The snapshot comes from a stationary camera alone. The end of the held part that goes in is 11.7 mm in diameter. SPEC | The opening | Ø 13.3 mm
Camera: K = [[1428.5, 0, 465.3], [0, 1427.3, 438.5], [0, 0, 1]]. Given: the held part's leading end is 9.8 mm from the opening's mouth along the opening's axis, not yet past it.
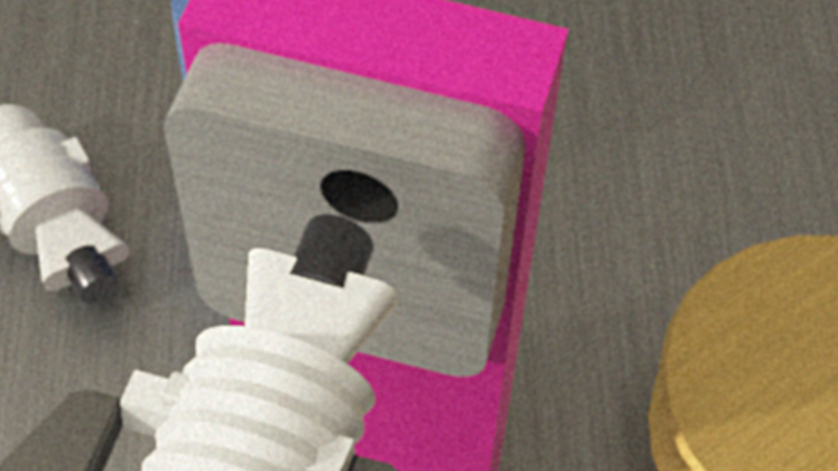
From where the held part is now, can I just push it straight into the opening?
No. Swing the held part's back end 2.9 degrees toward the viewer, pivoting on its tip. Shift the held part 2.2 mm away from the viewer. Then slide it straight in.
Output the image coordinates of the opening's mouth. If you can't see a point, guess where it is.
(359, 197)
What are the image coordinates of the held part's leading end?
(340, 235)
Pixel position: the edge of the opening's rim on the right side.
(396, 212)
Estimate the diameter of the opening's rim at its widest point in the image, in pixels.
80
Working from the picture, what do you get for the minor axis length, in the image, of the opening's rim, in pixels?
46
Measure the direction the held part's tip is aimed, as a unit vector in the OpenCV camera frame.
[0.28, -0.86, 0.42]
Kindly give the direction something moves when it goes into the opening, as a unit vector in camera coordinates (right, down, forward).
[0.26, -0.85, 0.47]
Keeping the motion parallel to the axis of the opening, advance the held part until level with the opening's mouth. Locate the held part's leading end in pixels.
(358, 188)
